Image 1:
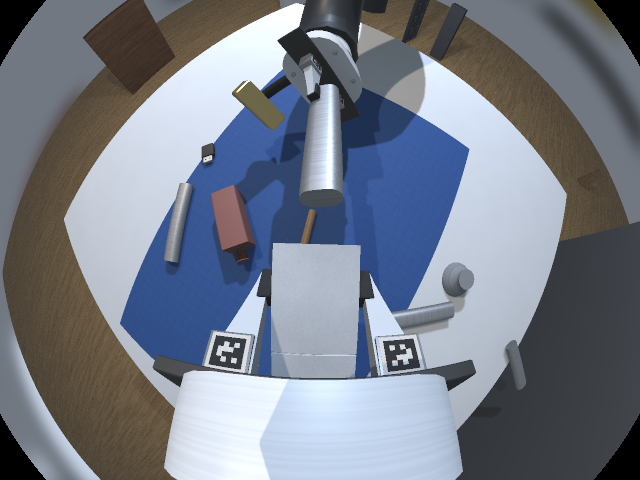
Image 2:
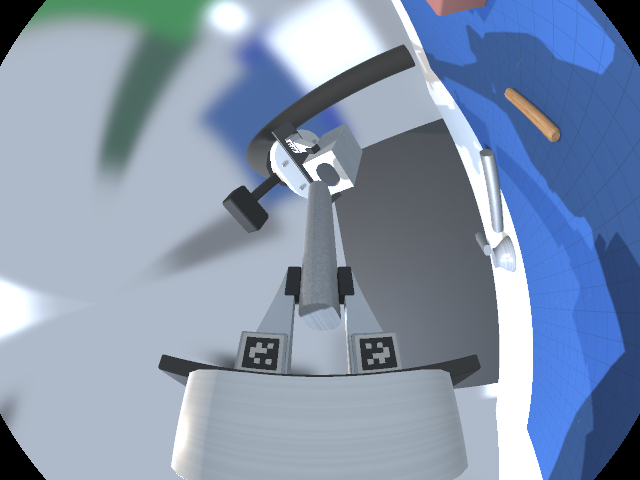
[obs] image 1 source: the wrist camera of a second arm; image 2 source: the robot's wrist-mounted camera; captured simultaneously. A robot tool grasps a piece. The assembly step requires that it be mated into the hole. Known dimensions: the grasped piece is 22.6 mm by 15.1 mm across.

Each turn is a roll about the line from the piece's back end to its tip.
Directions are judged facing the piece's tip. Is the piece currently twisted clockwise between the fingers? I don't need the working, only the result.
Yes

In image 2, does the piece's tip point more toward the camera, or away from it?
Away

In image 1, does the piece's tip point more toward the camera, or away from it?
Toward

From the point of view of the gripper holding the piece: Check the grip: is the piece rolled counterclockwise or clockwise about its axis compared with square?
Counterclockwise

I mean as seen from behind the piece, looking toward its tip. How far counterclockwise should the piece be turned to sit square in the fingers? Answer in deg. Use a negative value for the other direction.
-19.1
